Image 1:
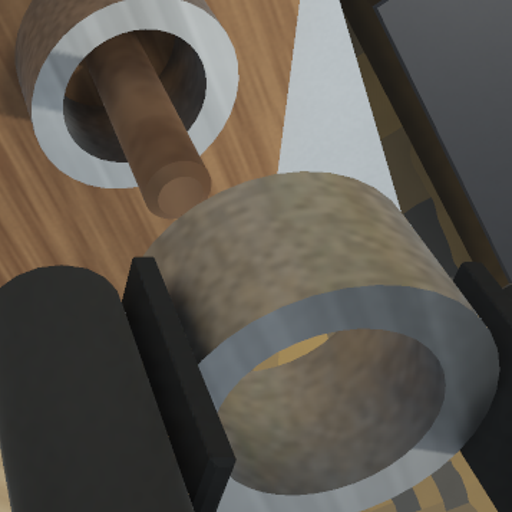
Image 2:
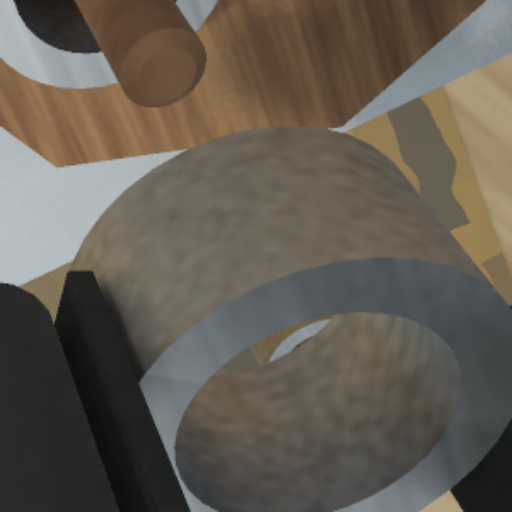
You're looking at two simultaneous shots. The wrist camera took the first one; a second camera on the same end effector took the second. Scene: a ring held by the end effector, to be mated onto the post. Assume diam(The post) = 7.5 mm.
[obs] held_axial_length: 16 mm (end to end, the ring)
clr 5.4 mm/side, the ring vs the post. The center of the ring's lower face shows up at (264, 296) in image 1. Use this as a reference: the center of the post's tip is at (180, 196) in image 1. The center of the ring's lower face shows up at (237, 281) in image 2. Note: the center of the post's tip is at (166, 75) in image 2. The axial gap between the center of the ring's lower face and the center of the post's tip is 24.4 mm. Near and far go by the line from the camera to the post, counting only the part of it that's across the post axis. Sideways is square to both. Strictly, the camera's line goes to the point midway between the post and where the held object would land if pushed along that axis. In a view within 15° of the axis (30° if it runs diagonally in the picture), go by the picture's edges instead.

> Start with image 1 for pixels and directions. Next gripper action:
It's lined up and straight, so slide it straight on.
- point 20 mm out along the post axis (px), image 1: (232, 306)
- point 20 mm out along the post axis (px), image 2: (241, 198)
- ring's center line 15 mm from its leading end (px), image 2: (309, 414)
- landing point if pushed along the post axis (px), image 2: (149, 122)
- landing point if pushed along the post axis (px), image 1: (194, 160)
